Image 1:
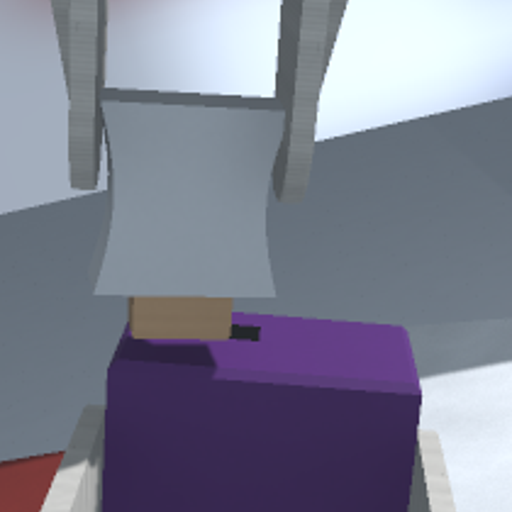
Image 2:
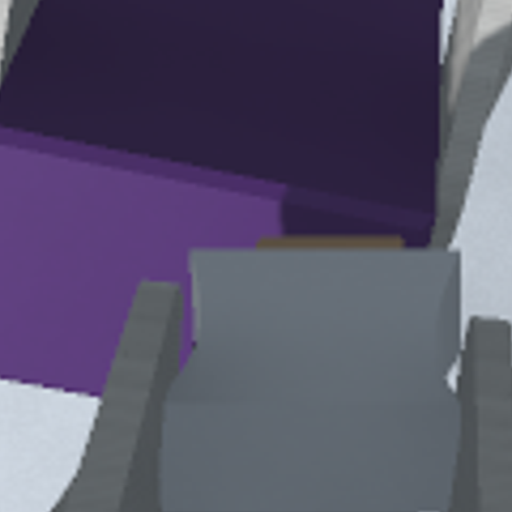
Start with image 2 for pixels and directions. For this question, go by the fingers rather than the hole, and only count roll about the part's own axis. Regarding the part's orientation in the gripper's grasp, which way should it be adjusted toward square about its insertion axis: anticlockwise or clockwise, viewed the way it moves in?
Clockwise
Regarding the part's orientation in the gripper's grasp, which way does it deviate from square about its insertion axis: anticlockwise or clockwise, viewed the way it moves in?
Anticlockwise
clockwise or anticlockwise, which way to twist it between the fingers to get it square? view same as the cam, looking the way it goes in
clockwise
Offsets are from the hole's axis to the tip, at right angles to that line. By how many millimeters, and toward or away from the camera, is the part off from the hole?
9.0 mm toward the camera.
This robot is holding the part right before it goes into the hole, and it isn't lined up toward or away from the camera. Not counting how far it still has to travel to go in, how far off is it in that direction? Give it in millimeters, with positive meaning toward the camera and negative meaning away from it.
+9.0 mm
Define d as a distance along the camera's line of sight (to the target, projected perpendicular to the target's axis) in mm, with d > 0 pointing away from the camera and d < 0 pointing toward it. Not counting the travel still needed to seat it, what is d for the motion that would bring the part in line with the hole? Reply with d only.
9.0
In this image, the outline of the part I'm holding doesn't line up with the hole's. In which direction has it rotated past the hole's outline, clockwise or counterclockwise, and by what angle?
Counterclockwise, 13°.
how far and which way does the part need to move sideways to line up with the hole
4.0 mm left
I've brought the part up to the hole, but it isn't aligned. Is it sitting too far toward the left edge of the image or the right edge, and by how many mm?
The right edge, 4.0 mm
